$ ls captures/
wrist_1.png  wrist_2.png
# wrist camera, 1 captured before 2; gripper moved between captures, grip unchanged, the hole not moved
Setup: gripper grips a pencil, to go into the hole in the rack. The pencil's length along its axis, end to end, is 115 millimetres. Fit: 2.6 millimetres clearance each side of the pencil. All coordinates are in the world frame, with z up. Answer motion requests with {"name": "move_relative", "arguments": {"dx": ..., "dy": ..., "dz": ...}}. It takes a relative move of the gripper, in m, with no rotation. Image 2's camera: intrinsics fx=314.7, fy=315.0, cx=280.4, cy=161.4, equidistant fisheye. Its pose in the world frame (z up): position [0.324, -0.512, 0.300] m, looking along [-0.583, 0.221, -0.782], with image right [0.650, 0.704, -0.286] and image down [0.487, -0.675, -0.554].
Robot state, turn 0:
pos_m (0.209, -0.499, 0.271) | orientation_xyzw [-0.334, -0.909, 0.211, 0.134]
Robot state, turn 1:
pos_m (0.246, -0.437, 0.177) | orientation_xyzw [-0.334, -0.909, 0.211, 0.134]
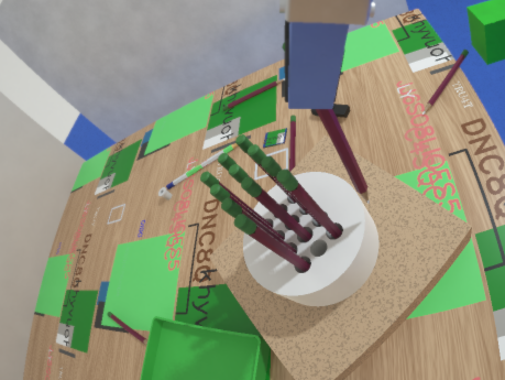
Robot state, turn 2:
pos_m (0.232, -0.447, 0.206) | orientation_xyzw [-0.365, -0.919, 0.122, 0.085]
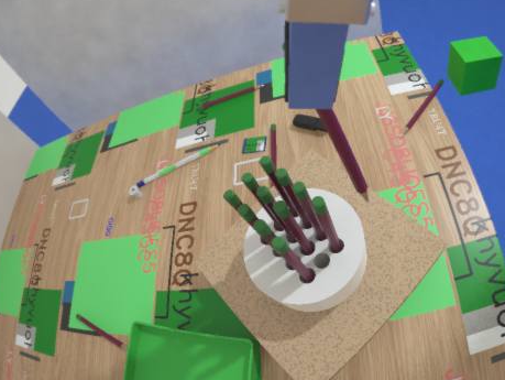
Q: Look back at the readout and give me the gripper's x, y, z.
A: (0.232, -0.447, 0.206)
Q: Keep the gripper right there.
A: {"name": "move_relative", "arguments": {"dx": 0.000, "dy": 0.000, "dz": 0.000}}
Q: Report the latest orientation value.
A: [-0.365, -0.919, 0.122, 0.085]
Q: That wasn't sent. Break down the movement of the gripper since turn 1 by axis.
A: (-0.014, -0.010, 0.029)
